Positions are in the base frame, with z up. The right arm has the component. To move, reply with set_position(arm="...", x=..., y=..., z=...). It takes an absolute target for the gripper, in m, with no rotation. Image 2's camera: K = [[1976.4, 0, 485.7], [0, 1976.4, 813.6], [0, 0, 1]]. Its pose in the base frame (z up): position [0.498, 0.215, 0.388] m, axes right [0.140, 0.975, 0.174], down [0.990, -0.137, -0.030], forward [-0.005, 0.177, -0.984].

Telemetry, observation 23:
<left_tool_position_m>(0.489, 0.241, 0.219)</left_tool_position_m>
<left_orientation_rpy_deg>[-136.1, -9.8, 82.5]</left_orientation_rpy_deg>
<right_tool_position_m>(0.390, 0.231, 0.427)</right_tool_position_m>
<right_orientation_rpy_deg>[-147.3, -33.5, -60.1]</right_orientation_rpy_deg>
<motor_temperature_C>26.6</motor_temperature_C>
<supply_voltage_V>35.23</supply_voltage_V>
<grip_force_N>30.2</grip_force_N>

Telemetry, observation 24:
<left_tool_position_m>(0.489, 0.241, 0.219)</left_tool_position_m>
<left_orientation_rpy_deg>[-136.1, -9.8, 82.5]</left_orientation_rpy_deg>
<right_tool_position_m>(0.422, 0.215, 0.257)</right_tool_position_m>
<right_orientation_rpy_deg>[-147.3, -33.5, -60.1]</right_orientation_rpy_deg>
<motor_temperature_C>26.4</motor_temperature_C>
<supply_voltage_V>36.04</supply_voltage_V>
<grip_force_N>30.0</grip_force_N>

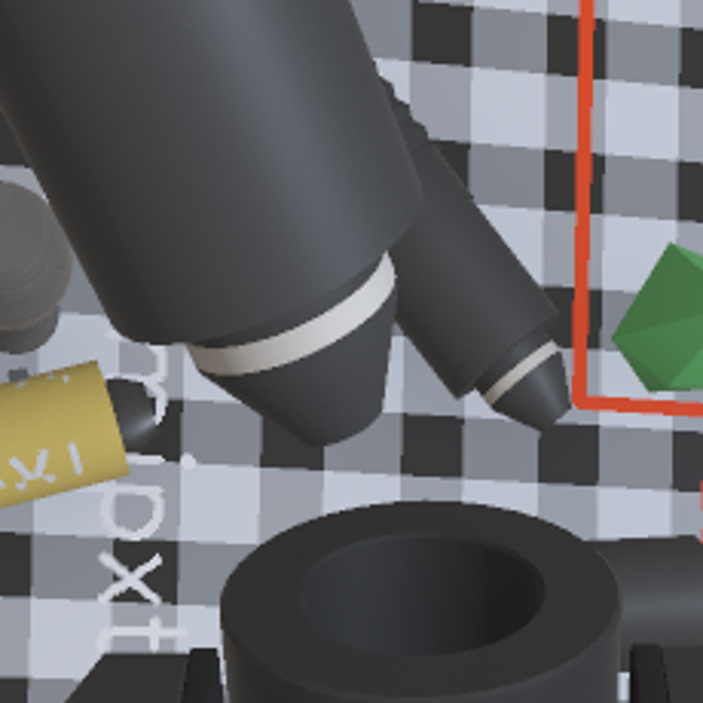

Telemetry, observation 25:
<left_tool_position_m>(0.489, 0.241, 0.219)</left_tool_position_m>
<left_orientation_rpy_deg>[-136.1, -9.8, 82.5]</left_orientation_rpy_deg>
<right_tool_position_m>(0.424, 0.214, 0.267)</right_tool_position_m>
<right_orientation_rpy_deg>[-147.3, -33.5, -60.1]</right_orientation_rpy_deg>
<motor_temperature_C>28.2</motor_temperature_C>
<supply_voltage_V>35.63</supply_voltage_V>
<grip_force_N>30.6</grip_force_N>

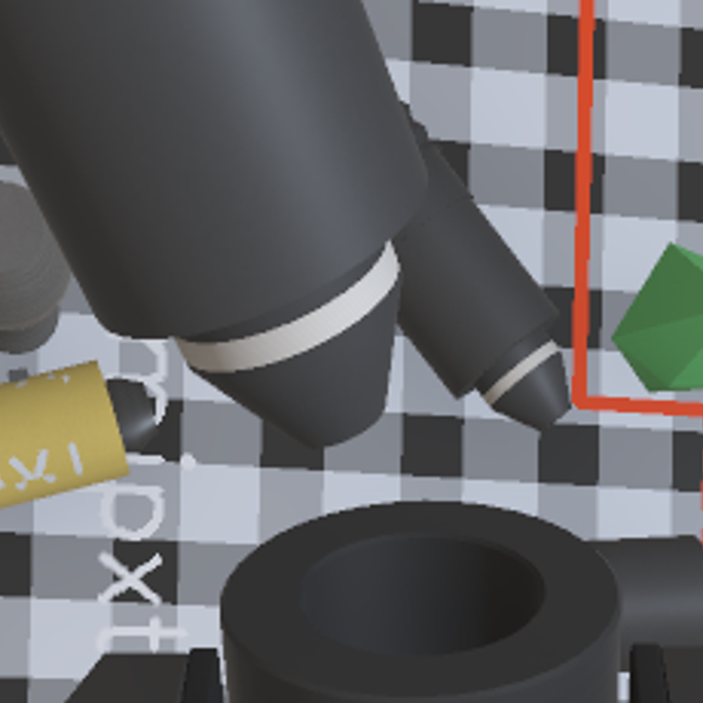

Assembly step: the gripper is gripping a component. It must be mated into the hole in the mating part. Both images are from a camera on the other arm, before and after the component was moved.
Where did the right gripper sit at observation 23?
(0.390, 0.231, 0.427)
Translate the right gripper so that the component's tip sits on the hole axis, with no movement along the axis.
set_position(arm="right", x=0.427, y=0.219, z=0.271)
